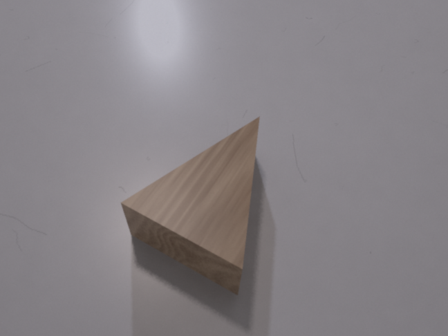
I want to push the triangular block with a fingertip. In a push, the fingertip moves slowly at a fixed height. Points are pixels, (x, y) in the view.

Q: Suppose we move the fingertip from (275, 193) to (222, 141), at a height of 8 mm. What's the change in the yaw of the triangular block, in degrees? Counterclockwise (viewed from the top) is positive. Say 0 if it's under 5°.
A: 24
